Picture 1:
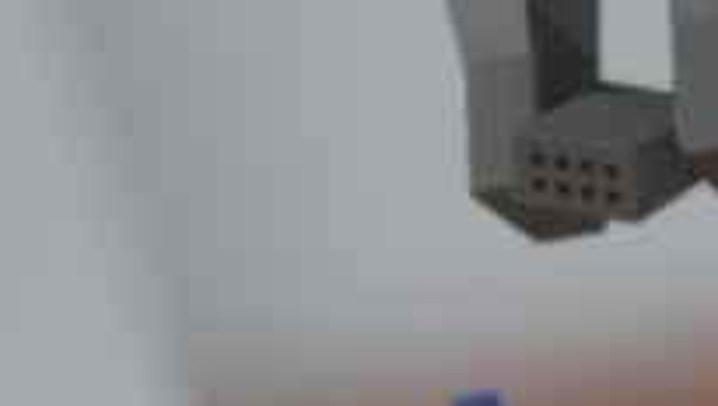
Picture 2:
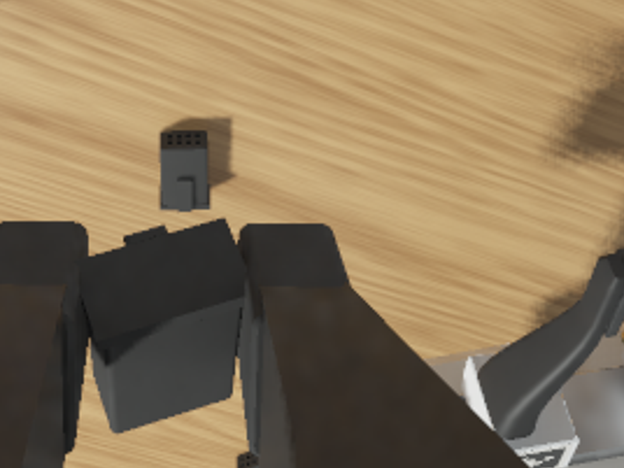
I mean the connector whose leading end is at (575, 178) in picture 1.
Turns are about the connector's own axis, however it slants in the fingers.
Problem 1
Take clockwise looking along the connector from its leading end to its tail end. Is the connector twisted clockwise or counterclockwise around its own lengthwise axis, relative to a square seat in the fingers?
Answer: Clockwise
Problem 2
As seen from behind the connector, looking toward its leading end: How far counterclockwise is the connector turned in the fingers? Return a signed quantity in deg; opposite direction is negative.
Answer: 18.9
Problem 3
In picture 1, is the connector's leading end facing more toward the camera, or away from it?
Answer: Toward
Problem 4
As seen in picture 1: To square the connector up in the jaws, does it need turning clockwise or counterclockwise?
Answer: Counterclockwise
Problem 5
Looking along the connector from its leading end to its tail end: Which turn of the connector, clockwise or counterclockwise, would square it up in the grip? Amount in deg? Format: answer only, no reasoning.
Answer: 18.9° counterclockwise
